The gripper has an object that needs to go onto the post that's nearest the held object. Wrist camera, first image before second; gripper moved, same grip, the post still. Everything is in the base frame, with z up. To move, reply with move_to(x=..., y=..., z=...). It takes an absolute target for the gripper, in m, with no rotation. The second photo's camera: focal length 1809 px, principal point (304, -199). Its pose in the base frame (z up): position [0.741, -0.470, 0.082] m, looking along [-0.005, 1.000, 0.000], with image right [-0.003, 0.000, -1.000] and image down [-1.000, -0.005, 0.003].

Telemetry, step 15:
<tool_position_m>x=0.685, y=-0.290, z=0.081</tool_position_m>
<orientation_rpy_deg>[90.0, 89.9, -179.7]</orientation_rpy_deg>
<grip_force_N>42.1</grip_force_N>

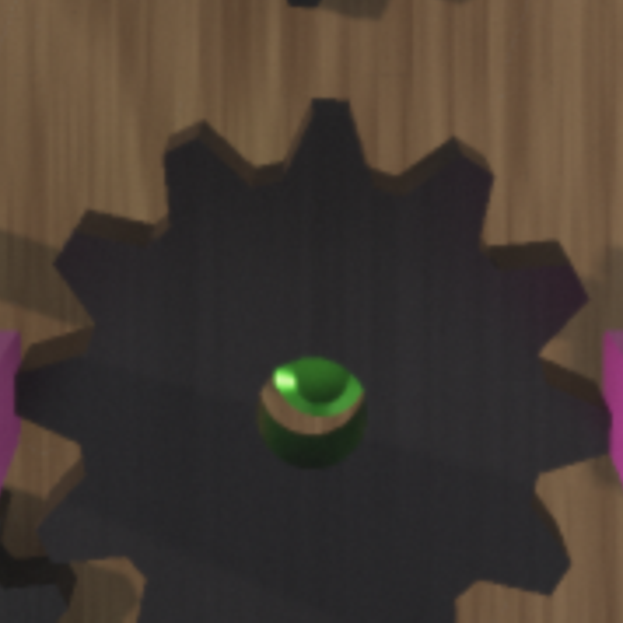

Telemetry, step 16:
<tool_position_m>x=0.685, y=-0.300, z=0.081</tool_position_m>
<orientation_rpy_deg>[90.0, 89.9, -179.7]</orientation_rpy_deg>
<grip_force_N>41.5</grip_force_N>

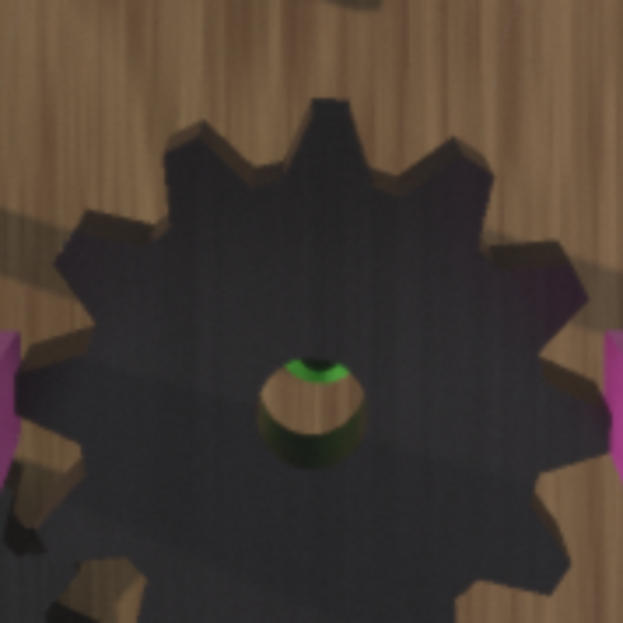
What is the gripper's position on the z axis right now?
0.081
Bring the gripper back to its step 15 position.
move_to(x=0.685, y=-0.290, z=0.081)
